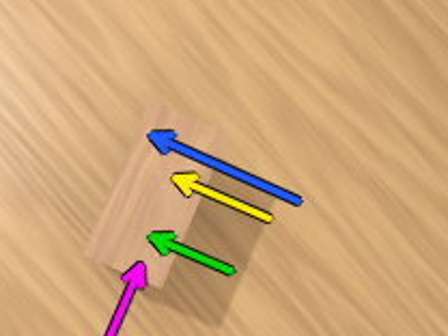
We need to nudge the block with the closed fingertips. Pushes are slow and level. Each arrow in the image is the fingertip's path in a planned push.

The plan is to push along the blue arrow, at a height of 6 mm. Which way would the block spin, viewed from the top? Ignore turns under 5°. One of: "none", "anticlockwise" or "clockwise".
anticlockwise
